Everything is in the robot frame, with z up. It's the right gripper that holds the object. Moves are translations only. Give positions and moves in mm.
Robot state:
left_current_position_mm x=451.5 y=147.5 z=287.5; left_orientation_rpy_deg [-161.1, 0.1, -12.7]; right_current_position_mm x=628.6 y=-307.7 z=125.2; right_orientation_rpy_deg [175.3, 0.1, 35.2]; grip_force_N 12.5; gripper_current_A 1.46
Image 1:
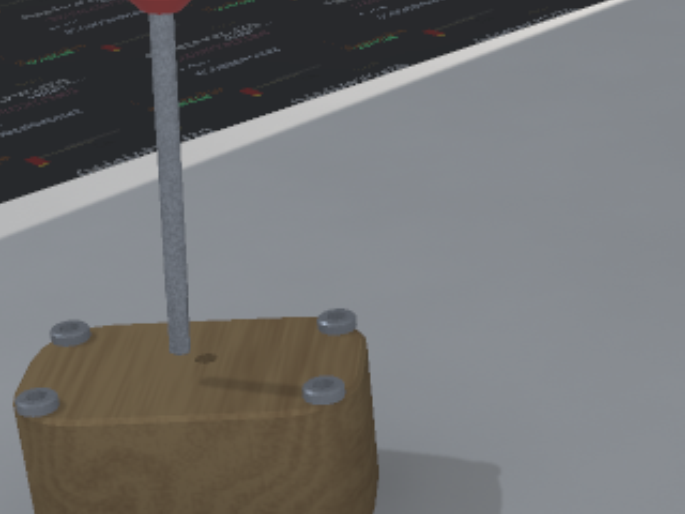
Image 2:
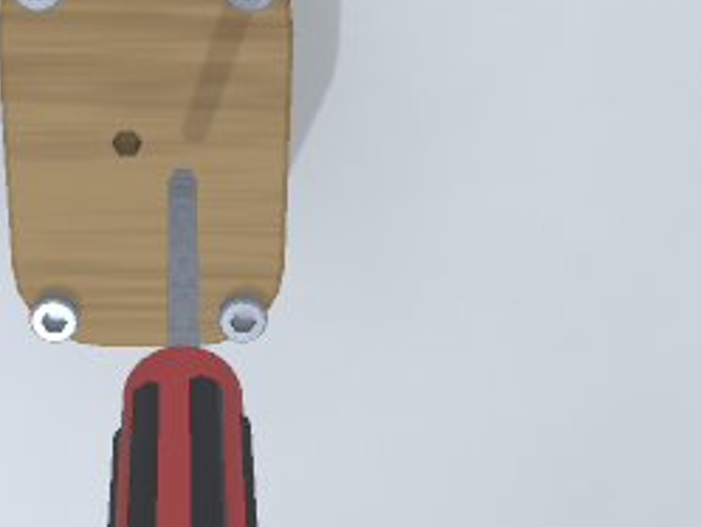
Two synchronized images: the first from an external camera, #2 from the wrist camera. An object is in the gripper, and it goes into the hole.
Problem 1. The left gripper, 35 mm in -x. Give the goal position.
x=416.5 y=147.5 z=287.5
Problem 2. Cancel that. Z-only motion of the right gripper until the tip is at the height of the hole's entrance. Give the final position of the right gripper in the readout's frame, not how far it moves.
x=628.6 y=-307.7 z=120.3
